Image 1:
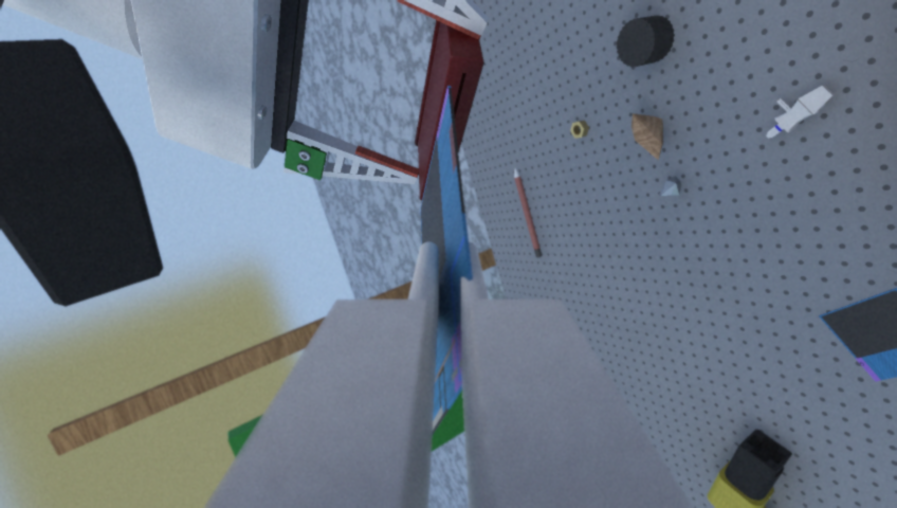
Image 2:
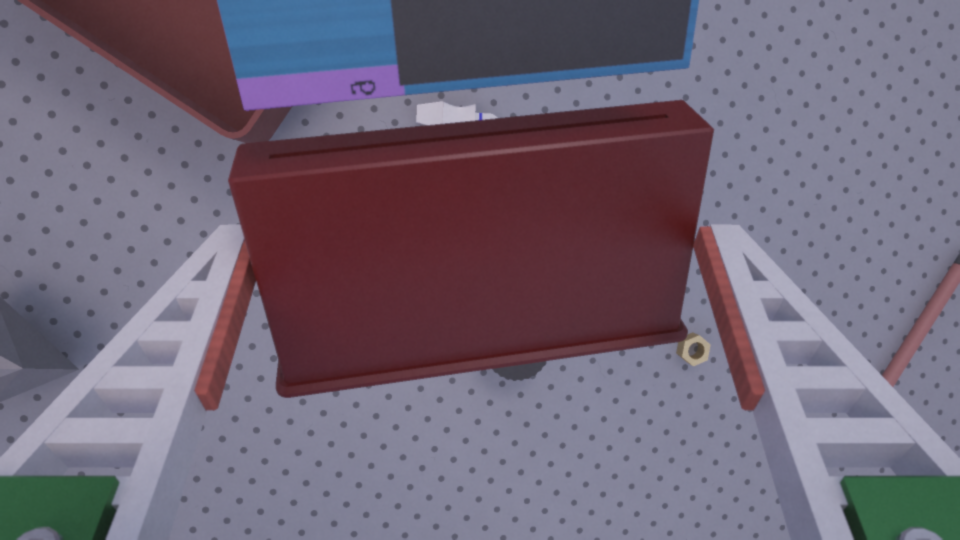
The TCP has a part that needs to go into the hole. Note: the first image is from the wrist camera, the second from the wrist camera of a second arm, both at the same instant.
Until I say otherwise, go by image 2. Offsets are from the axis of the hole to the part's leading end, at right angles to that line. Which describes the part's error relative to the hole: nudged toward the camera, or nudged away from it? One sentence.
It's nudged toward the camera.
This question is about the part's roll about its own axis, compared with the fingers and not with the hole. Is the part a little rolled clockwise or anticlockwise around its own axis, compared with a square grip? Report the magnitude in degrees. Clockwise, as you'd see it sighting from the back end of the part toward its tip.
clockwise, 12°
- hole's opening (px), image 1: (447, 141)
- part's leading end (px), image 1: (433, 155)
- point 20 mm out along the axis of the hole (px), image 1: (450, 180)
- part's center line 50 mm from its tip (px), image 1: (441, 275)
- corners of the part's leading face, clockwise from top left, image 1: (446, 89), (449, 89), (423, 205), (420, 205)
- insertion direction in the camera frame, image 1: [-0.06, -0.80, 0.59]
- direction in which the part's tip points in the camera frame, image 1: [-0.06, -0.80, 0.59]
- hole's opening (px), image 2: (475, 135)
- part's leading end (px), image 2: (474, 88)
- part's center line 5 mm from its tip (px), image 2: (473, 46)
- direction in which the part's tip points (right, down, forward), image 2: [0.03, 0.82, 0.58]
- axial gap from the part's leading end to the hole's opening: 8.8 mm
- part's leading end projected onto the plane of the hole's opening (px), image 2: (477, 154)
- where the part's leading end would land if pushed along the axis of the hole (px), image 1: (432, 138)
